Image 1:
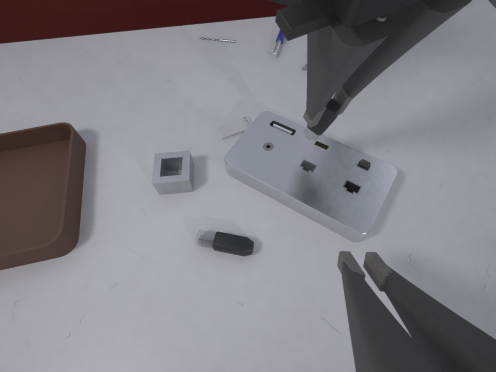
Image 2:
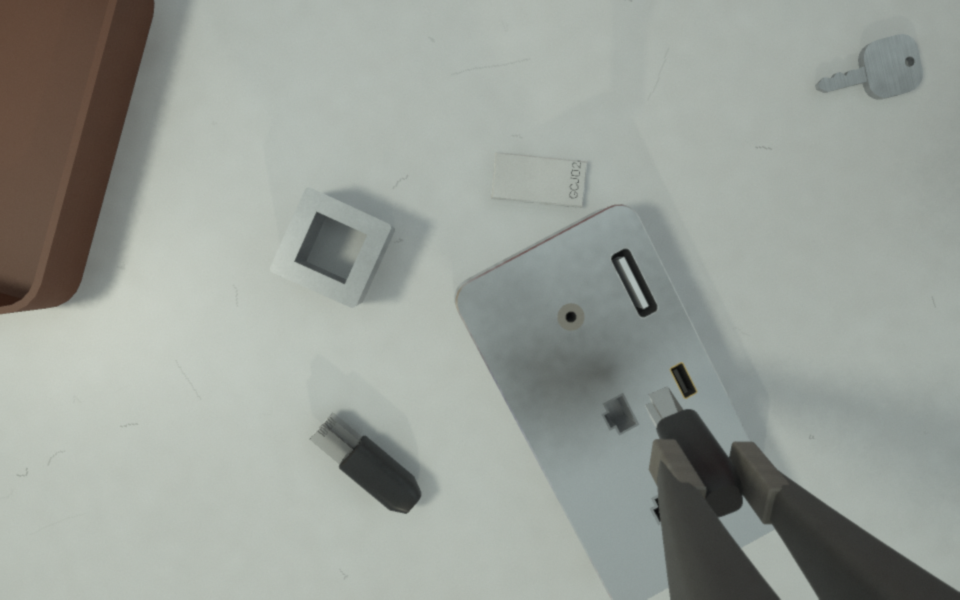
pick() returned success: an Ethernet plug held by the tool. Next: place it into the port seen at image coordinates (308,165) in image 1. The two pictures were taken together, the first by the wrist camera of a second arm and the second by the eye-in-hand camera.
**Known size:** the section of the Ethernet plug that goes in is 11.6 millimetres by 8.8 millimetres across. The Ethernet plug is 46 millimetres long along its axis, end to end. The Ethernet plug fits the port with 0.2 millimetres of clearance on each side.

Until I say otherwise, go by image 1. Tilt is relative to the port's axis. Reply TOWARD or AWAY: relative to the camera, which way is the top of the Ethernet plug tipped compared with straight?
TOWARD
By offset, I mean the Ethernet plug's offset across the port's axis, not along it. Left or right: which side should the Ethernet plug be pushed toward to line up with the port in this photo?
right
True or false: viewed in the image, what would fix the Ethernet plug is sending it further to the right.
True
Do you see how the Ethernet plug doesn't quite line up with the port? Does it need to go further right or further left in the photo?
It needs to go further right.
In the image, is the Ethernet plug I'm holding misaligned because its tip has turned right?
No
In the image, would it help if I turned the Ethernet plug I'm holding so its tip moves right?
Yes
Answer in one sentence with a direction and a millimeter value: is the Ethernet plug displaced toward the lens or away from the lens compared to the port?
It is displaced 11.2 mm away from the lens.
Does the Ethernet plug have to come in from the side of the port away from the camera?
Yes
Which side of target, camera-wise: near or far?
Far.
